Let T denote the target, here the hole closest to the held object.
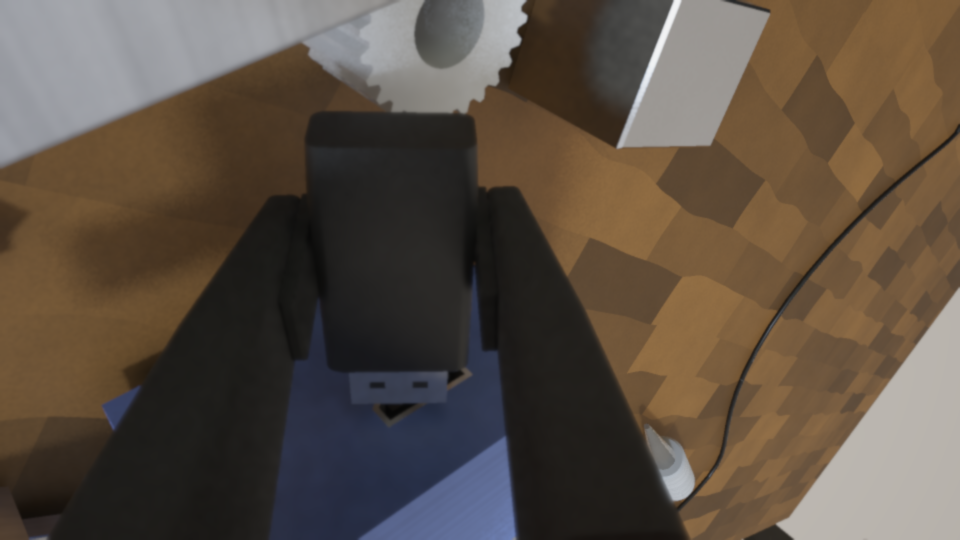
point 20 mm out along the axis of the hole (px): (414, 293)

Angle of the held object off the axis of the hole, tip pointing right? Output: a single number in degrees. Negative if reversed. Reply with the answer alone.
-2
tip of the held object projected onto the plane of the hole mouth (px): (400, 403)
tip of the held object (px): (399, 392)
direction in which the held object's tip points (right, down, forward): [-0.05, 0.78, 0.63]
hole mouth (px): (419, 386)

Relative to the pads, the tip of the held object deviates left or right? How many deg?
3° left
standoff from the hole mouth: 2.5 mm

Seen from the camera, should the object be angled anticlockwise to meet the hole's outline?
Yes

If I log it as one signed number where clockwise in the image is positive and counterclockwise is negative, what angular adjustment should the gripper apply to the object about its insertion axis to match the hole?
-37°

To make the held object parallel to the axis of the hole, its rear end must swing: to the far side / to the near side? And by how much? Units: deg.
1° to the near side

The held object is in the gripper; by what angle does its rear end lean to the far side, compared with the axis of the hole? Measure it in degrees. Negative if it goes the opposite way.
1
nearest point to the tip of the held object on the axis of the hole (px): (418, 376)

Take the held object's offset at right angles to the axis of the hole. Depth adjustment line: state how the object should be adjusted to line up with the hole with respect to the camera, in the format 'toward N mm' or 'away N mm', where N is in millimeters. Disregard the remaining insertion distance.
away 2.9 mm
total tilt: 3°
